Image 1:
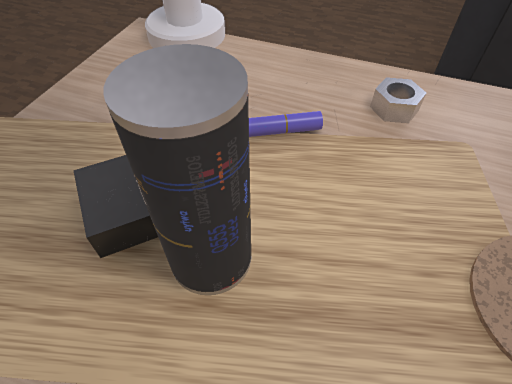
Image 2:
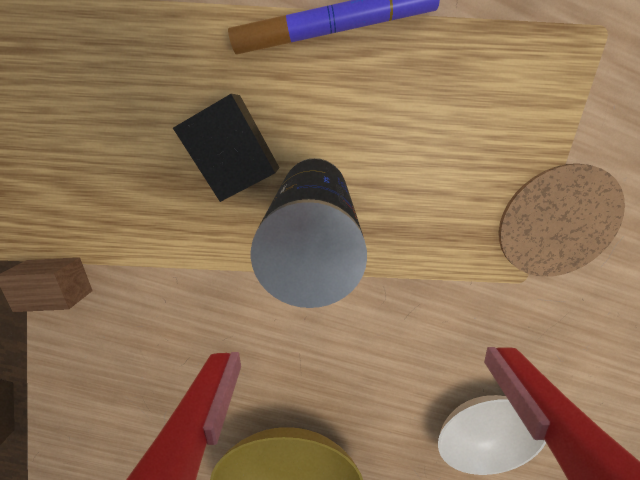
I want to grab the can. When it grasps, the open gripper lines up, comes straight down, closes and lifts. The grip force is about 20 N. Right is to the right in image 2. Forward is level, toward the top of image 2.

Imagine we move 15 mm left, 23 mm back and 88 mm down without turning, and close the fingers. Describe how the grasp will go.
It slips out as the fingers close.
